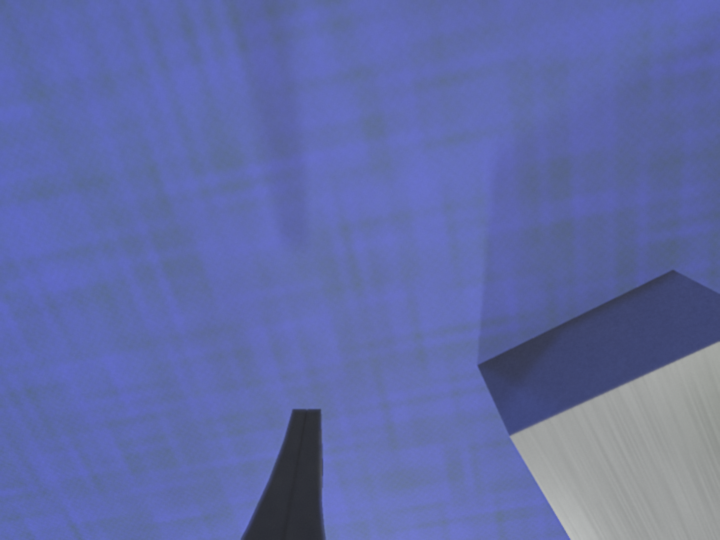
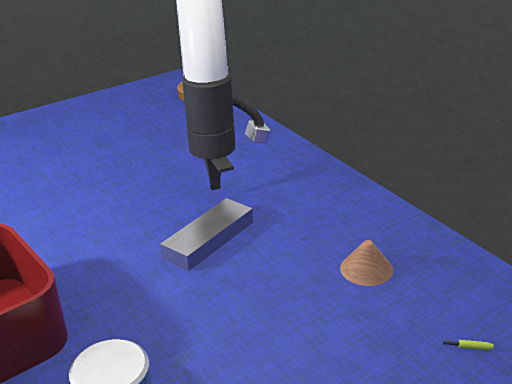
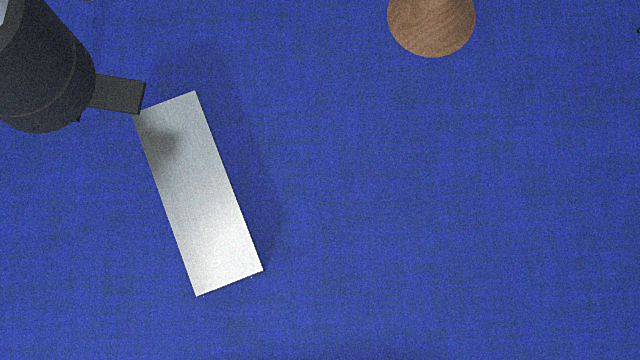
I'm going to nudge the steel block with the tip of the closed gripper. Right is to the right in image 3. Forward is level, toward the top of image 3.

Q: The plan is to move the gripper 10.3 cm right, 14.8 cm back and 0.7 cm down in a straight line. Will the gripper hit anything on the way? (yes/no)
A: yes
